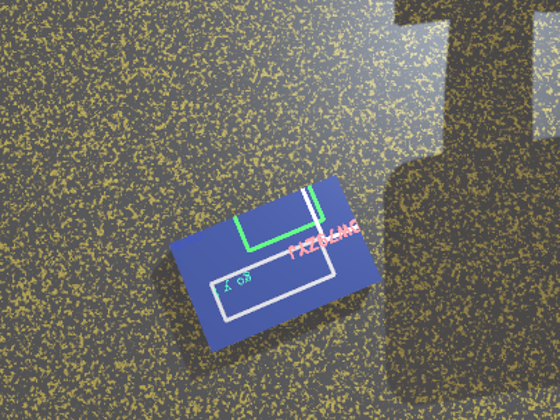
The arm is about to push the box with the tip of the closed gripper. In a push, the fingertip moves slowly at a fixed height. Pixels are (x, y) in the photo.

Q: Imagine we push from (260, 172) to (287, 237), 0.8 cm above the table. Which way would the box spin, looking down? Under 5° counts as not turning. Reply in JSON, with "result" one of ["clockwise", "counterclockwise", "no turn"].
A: {"result": "clockwise"}

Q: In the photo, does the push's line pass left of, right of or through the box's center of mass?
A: Right of it

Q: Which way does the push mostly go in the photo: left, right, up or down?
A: down
